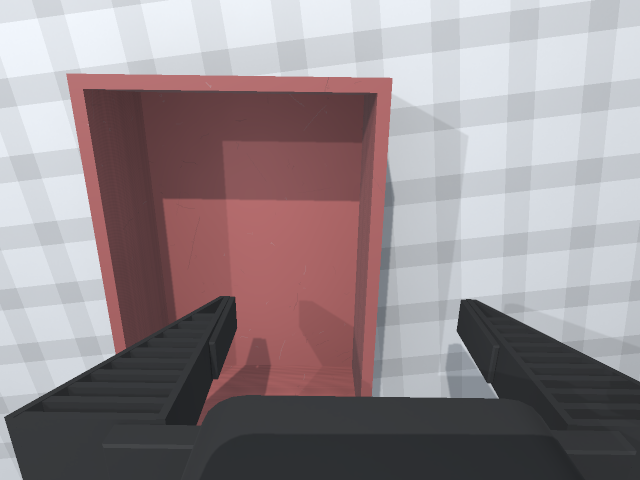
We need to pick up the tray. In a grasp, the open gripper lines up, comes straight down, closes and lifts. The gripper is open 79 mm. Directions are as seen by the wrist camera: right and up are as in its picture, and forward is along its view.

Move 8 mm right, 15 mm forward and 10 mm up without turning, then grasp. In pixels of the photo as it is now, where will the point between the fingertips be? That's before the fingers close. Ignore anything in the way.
(364, 281)

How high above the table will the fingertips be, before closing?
17 mm

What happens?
It's held firmly, and lifts cleanly.
